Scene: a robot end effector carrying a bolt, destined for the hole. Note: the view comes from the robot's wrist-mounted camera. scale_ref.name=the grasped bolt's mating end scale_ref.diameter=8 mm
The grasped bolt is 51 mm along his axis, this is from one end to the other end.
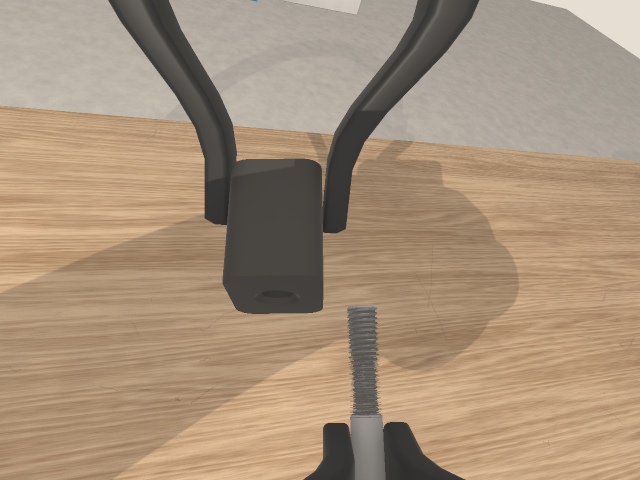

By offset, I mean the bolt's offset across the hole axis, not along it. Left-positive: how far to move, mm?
22.1 mm
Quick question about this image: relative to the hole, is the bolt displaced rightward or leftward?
It's displaced rightward.
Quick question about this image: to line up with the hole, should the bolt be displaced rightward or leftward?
It should be displaced leftward.
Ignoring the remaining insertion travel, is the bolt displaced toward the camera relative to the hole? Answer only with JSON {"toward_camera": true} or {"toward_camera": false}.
{"toward_camera": true}
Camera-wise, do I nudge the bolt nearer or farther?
farther
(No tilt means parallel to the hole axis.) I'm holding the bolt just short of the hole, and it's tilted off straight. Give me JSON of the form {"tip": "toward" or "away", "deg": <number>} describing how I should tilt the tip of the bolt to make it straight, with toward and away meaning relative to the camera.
{"tip": "away", "deg": 8}
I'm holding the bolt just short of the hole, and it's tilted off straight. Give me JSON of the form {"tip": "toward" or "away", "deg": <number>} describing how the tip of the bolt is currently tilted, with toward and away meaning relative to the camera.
{"tip": "toward", "deg": 8}
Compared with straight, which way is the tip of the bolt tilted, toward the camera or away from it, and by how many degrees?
Toward the camera, 8°
